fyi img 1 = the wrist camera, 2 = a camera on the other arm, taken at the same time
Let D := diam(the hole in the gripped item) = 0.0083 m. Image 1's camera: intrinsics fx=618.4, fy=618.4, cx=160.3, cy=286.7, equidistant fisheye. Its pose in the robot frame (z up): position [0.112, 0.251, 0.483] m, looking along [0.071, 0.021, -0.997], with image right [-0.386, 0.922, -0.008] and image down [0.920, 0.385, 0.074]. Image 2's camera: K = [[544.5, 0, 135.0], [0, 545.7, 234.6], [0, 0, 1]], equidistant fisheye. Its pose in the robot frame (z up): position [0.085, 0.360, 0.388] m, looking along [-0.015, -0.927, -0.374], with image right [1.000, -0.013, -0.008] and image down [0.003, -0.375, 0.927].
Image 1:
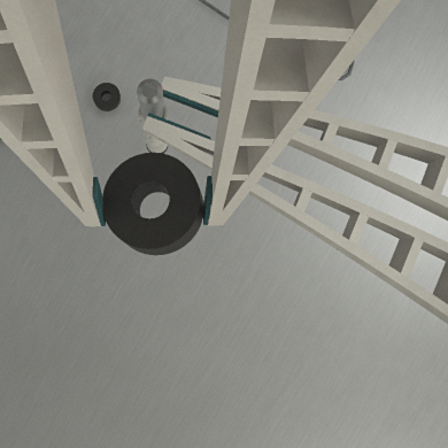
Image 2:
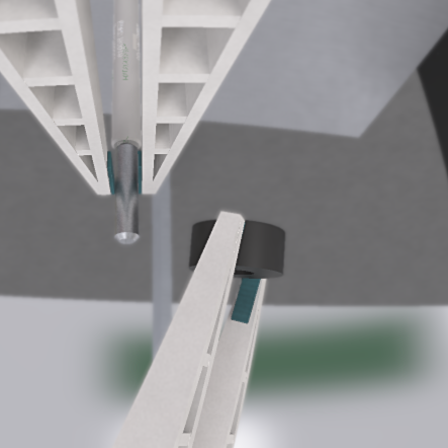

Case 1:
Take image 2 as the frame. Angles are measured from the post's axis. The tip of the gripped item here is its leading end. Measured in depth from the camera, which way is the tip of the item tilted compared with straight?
Toward the camera
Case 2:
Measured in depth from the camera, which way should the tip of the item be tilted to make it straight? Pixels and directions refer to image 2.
Away from the camera
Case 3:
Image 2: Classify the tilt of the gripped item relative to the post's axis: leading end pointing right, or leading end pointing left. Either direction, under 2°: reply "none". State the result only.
Right
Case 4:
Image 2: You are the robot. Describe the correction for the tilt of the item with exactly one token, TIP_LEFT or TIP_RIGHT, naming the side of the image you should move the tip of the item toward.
TIP_LEFT
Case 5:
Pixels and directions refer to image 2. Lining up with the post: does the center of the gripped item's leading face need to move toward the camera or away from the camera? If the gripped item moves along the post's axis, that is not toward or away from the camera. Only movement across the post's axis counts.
Away
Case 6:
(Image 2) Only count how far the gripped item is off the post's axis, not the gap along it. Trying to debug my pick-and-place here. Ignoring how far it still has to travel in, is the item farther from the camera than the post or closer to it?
Closer
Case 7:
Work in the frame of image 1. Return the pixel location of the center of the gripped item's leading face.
[157, 209]
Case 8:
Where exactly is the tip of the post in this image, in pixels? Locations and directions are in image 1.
[149, 90]
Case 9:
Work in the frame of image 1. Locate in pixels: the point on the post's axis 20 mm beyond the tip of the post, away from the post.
[146, 68]
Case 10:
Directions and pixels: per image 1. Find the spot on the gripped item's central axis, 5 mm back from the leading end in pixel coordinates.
[154, 204]
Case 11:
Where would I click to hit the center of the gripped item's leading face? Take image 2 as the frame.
[238, 229]
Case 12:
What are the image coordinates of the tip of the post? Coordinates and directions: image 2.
[126, 241]
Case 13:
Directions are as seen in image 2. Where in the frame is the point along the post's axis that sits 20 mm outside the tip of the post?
[127, 320]
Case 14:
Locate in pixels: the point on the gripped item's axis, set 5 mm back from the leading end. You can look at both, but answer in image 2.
[237, 251]
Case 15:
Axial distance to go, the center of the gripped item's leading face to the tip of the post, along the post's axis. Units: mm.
2.6 mm
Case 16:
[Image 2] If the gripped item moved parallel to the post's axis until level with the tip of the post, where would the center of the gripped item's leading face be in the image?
[237, 219]
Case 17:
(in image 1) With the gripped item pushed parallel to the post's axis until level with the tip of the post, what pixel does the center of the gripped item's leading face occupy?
[157, 209]
